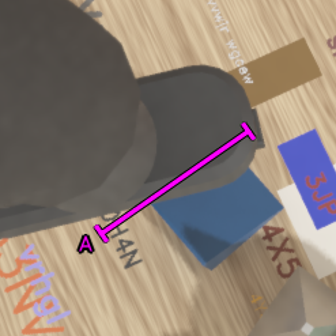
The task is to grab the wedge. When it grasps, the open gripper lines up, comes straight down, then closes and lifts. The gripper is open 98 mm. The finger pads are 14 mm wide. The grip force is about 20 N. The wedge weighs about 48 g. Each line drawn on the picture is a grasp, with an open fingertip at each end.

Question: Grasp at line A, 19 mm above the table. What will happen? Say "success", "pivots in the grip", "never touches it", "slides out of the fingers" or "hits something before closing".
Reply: slides out of the fingers
